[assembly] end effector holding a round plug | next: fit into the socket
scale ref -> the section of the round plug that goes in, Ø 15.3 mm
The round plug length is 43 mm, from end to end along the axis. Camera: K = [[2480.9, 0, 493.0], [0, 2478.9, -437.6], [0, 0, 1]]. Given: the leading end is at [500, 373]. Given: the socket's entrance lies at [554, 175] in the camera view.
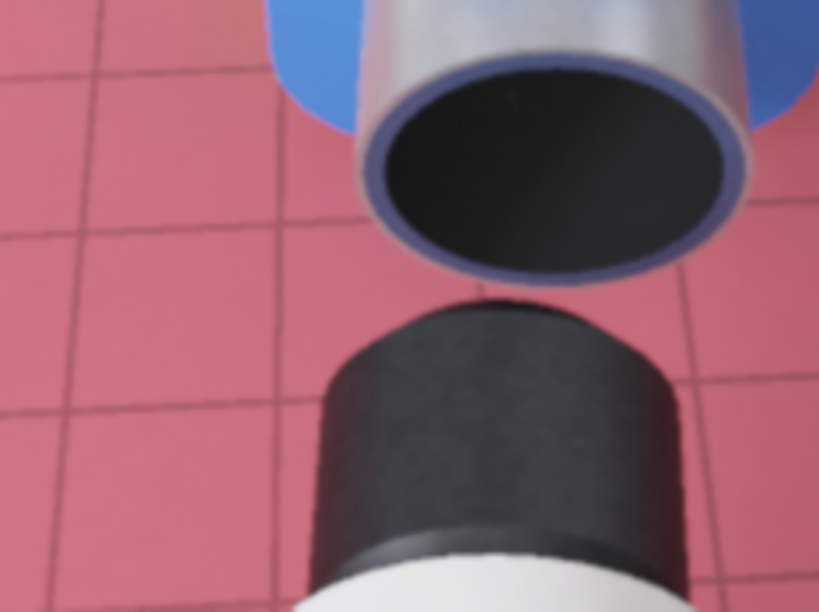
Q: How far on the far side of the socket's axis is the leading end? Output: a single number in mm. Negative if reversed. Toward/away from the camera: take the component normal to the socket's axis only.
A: +1.1

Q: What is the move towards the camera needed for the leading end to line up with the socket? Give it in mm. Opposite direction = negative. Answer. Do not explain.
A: +1.1

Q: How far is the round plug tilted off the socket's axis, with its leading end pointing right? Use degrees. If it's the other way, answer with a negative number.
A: 0

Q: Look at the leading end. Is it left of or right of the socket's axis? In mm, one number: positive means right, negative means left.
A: -2.4

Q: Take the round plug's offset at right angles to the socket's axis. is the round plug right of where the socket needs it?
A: no

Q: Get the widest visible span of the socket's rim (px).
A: 340

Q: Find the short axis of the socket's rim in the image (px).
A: 207

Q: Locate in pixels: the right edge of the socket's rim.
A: [724, 174]

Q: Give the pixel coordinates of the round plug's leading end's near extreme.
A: [499, 297]

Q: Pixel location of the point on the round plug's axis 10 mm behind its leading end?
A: [498, 592]

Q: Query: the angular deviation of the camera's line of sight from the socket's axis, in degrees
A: 54

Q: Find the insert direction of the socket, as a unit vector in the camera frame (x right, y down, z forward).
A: [0.00, -0.64, 0.77]

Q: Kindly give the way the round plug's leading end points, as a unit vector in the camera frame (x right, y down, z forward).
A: [0.01, -0.61, 0.79]

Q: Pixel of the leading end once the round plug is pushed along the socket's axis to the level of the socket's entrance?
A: [501, 190]

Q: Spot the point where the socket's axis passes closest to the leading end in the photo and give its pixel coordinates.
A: [557, 358]

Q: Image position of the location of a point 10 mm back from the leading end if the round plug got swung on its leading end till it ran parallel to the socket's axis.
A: [500, 597]
